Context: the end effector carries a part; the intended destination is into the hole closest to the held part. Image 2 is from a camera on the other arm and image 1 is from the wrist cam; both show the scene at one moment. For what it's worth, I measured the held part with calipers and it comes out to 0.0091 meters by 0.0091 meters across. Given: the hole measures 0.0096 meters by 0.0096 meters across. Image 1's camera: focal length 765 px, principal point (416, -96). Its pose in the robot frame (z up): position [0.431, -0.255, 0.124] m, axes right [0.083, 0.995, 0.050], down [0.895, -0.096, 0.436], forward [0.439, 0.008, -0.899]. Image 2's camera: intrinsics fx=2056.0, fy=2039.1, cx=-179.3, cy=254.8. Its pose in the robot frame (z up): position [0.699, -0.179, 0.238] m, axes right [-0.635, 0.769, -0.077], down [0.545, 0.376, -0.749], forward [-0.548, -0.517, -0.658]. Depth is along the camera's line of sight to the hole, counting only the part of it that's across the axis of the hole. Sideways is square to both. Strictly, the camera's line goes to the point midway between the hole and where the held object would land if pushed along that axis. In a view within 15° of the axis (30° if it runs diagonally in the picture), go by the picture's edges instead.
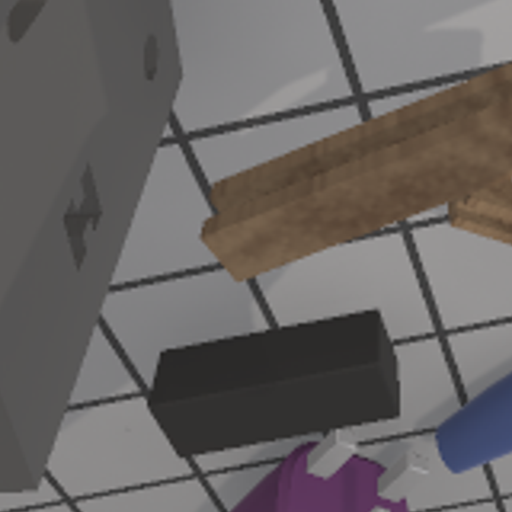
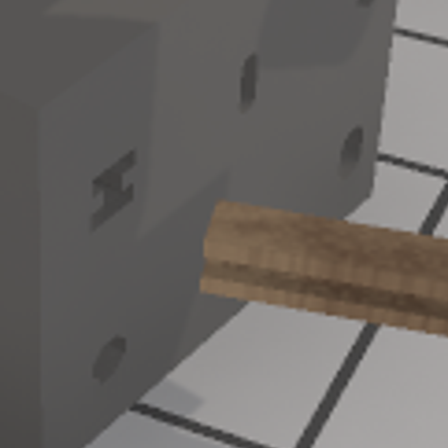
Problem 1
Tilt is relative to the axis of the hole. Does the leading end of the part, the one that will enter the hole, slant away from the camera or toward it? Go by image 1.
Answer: away
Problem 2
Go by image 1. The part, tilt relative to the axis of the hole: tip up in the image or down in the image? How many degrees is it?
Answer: Down, 17°
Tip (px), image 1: (224, 231)
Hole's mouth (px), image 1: (83, 215)
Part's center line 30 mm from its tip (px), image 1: (431, 150)
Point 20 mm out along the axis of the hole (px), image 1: (237, 209)
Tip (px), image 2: (208, 245)
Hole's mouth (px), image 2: (113, 190)
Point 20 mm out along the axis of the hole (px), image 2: (229, 248)
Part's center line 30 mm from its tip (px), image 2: (436, 285)
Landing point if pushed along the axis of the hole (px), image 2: (102, 191)
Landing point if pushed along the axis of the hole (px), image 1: (83, 237)
